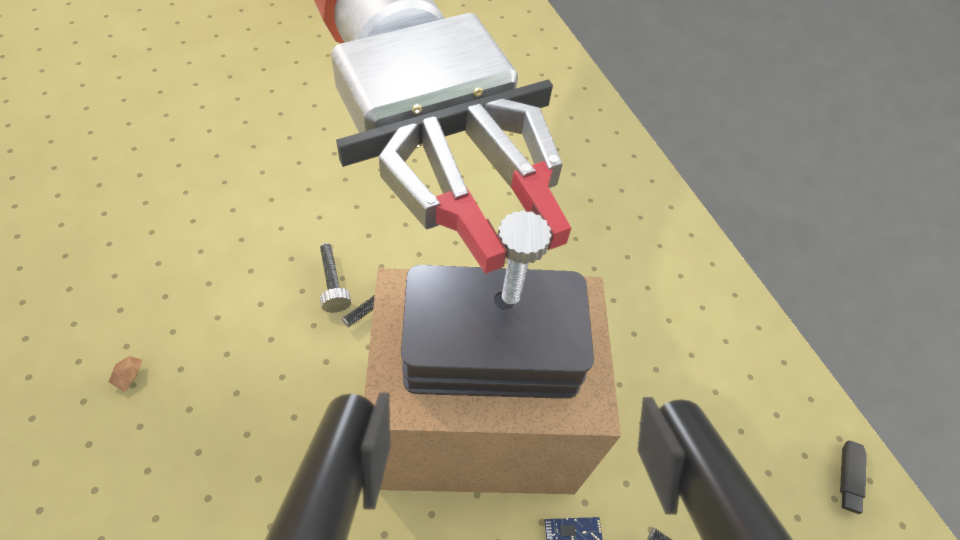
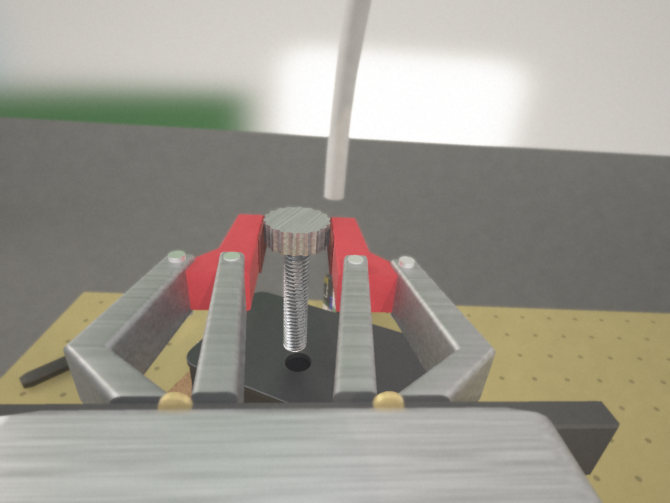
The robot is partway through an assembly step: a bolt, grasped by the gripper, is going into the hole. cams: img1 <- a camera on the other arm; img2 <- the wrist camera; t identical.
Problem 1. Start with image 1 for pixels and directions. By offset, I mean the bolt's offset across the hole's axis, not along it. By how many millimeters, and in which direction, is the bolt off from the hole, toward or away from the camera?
1.3 mm toward the camera
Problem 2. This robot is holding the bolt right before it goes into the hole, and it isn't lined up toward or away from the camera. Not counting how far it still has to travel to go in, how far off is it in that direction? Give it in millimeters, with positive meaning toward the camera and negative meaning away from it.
+1.3 mm
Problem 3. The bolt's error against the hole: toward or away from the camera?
Toward
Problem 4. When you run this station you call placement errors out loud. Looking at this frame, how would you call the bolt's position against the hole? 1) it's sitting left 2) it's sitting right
2
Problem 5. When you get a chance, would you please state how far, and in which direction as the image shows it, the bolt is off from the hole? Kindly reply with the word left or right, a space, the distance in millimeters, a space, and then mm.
right 3.0 mm
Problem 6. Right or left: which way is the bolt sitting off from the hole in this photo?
right
